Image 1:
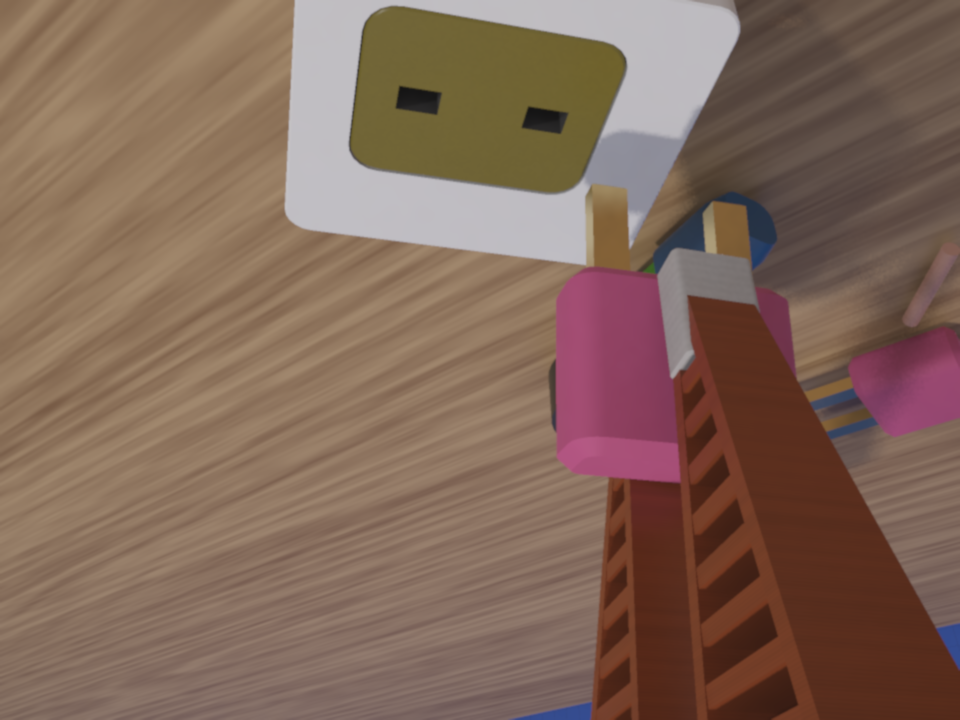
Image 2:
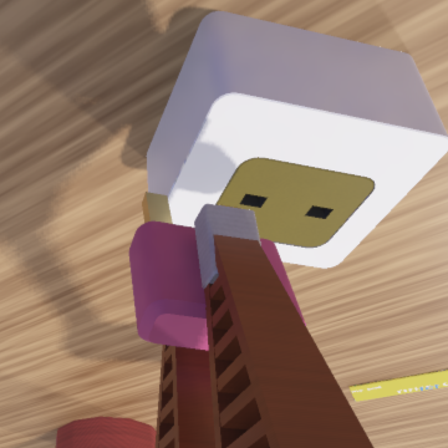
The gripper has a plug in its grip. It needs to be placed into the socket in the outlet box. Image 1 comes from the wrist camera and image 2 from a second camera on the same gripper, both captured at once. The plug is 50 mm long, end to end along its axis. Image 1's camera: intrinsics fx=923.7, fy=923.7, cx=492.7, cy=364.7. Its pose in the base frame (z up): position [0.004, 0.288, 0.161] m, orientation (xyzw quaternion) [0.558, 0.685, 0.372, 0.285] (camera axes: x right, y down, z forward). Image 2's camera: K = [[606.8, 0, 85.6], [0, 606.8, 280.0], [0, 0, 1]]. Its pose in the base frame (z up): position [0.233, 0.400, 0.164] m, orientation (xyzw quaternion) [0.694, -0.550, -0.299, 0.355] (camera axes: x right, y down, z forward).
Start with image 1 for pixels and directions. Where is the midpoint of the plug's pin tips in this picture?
(665, 198)

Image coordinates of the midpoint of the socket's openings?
(482, 110)

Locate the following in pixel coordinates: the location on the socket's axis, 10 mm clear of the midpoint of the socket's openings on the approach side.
(483, 151)

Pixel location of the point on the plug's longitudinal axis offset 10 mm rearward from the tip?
(668, 248)

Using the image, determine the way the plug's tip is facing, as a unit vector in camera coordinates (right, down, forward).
[0.02, -0.92, 0.38]

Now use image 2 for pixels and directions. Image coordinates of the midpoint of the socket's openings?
(286, 206)

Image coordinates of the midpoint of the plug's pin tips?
(191, 204)

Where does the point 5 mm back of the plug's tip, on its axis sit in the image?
(193, 215)

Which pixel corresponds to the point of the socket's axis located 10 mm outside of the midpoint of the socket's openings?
(292, 231)

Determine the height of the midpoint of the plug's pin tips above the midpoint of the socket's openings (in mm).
10 mm

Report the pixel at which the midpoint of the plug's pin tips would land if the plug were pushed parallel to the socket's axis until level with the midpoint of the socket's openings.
(188, 178)

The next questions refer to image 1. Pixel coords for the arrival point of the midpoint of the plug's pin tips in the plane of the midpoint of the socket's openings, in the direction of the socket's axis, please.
(658, 157)

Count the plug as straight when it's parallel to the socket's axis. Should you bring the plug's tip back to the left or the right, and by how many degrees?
The left, 4°

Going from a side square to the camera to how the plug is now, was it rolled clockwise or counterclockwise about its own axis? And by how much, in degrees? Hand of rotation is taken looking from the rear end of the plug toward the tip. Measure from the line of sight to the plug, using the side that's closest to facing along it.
clockwise, 24 degrees

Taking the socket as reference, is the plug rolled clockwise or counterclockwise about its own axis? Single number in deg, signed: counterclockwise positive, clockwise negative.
0

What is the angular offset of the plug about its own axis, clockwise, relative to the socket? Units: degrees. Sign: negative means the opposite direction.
0

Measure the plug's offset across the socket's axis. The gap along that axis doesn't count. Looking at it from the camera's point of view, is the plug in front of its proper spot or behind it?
behind

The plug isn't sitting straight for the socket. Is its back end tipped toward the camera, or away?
Away

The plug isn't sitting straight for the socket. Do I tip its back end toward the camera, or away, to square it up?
Toward

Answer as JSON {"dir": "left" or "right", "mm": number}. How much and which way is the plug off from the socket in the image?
{"dir": "right", "mm": 30}

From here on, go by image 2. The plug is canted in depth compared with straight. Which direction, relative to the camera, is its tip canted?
Away from the camera

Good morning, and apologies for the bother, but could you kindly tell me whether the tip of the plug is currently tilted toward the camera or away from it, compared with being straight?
Away
